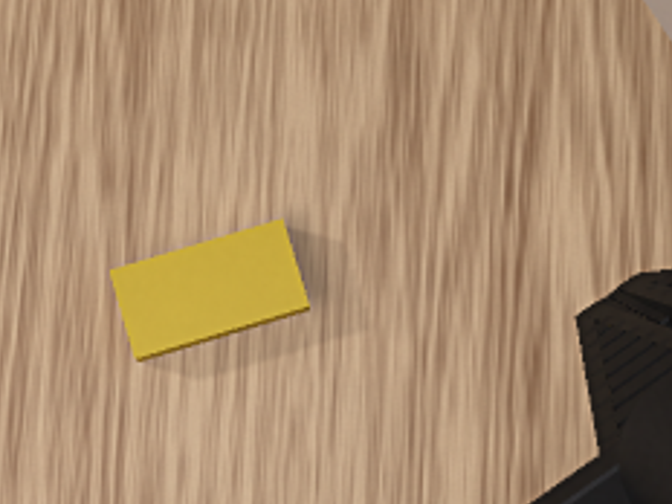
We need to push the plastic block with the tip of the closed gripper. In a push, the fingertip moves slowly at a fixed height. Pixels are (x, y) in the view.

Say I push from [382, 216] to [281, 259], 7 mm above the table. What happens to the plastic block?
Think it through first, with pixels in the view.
In the view, it goes mostly left.
The center of mass is at [210, 290].
The push's line passes through the center of mass.
Pushing left, through the center of mass, slides it with almost no turn.
Answer: It slides along with almost no turn.
